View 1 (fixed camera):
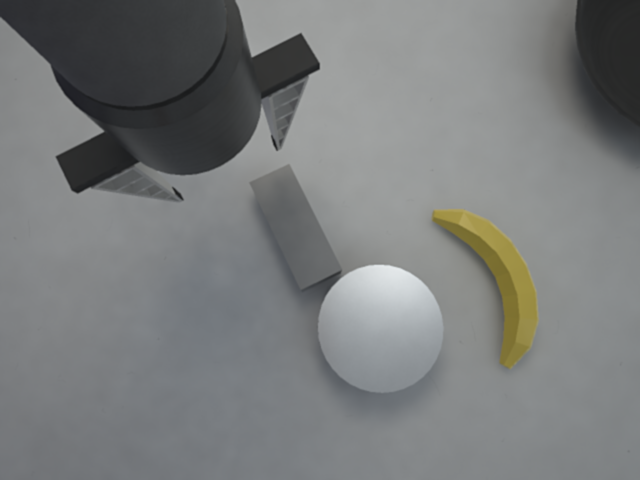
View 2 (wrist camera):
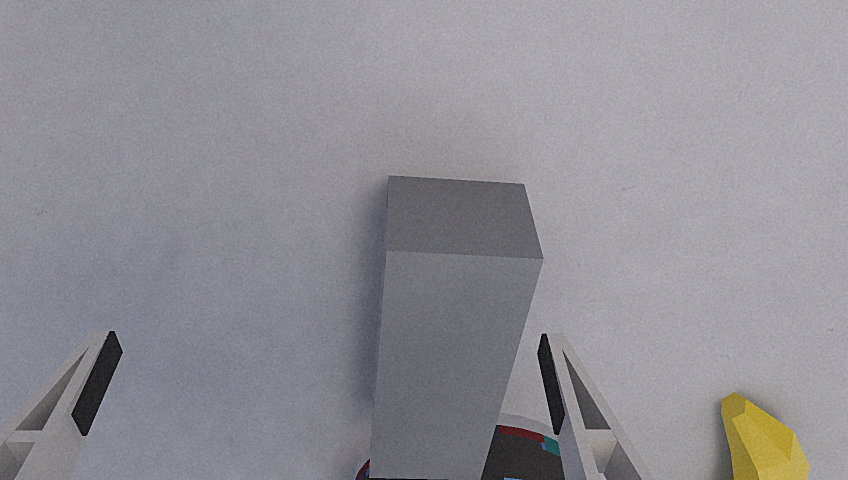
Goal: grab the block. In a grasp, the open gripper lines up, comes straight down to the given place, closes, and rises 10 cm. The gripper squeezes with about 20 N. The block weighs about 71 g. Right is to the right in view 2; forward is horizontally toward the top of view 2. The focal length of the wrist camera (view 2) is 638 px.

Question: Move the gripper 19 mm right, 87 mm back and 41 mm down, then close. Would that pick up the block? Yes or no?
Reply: Yes
